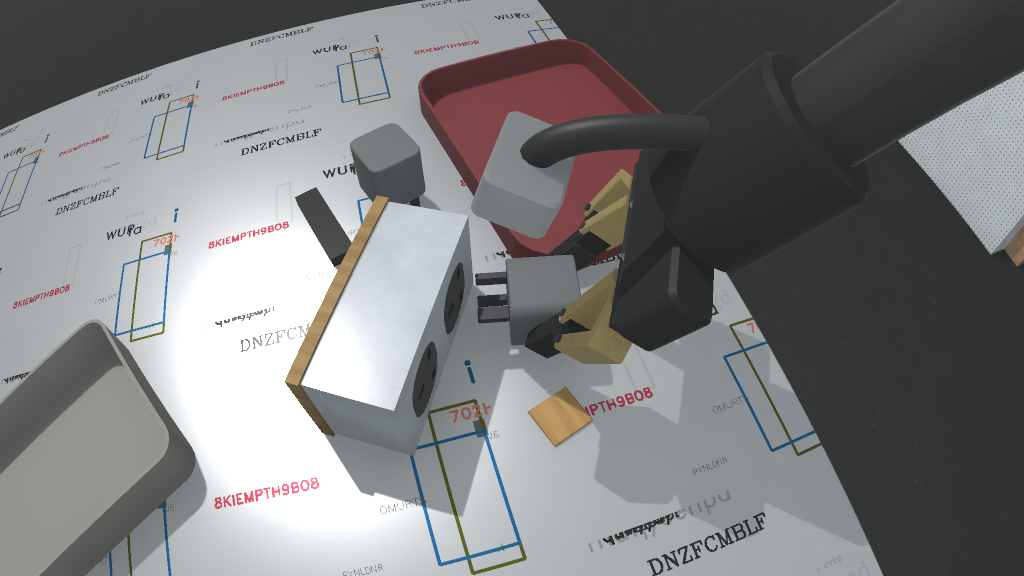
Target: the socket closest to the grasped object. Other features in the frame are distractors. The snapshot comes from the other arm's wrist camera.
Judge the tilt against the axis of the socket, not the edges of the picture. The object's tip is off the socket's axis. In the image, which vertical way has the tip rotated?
Down

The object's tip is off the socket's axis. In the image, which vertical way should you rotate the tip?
Up

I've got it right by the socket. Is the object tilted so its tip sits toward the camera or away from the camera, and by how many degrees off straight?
Tip toward the camera, 9°

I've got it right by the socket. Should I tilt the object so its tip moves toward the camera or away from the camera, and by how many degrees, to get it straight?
Tip away from the camera, 9°
